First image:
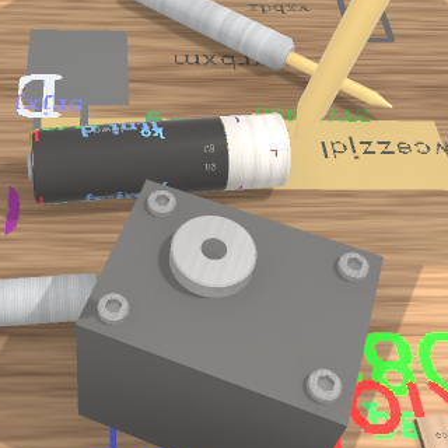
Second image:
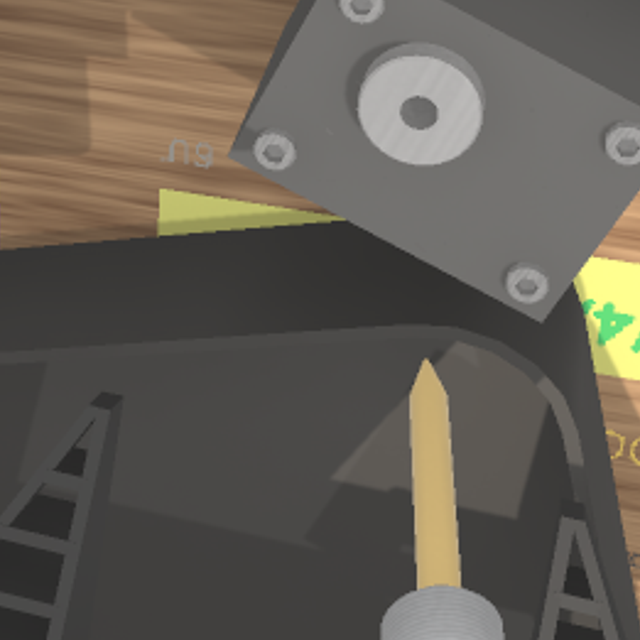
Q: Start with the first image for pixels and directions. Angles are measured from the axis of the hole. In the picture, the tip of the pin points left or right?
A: left
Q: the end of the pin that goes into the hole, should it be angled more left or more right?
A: right
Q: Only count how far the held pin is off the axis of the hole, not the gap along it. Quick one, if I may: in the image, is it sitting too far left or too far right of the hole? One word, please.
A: right
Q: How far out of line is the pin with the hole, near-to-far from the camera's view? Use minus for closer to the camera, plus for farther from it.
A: -5.5 mm
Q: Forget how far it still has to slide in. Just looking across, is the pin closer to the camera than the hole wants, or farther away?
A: closer
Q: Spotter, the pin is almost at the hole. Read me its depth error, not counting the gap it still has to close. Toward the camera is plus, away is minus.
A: +5.5 mm
